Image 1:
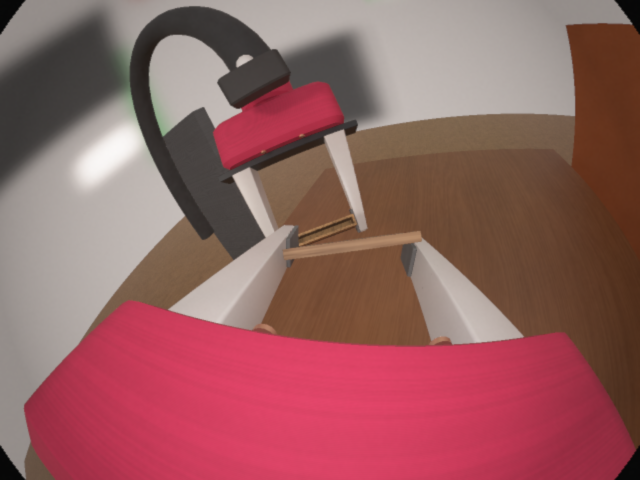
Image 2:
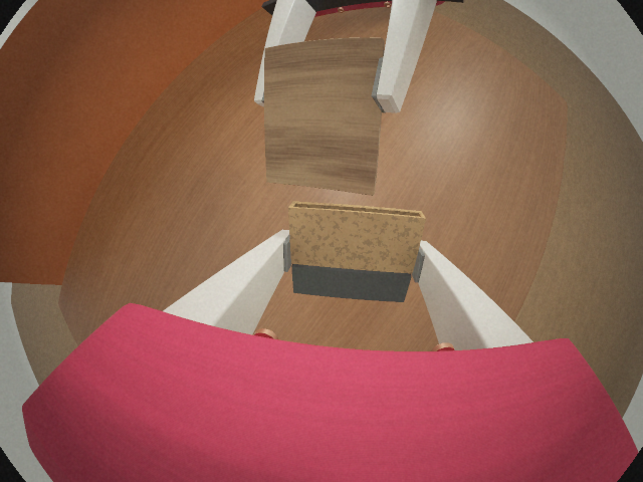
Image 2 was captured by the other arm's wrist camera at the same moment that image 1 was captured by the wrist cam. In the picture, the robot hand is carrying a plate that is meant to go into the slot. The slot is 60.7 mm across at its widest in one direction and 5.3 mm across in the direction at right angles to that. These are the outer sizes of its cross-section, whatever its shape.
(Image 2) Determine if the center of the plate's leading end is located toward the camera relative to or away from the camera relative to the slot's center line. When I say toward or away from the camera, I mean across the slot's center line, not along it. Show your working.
Leading end at [317, 186], slot at [357, 208]
Gap along the axis ≈ 4.8 mm
Pushed straight in, it lands at [317, 195]
Its miss has a component of 11.4 px away from the camera
Scale that way ≈ 0.68 px/mm
Offset = 11.4 / 0.68 = 16.8 mm
Final answer: away
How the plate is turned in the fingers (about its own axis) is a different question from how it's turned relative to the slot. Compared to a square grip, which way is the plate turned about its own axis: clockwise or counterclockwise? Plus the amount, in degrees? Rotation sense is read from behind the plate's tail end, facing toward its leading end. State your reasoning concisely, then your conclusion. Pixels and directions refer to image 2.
Across its leading end, its midline runs from [268, 181] to [374, 194]
Square in the fingers, that would run from [275, 178] to [370, 198]
So it's rolled about 12° counterclockwise
Final answer: counterclockwise, 12 deg
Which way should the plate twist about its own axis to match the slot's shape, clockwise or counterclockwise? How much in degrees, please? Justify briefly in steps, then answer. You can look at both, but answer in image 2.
Across its leading end, its midline runs from [268, 181] to [374, 194]
Matched to the slot, that would run from [263, 184] to [374, 190]
So it's rolled about 13° clockwise
Final answer: counterclockwise, 13 deg
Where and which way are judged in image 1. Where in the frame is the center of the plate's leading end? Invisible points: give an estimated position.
[349, 243]
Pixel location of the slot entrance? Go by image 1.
[316, 233]
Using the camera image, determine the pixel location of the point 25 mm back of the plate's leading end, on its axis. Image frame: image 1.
[350, 243]
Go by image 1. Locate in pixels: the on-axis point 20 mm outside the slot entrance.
[312, 232]
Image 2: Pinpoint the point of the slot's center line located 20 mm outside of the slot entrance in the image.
[360, 166]
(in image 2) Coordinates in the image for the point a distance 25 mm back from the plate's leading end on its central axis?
[318, 139]
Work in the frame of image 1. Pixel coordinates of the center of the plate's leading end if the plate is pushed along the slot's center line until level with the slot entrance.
[349, 242]
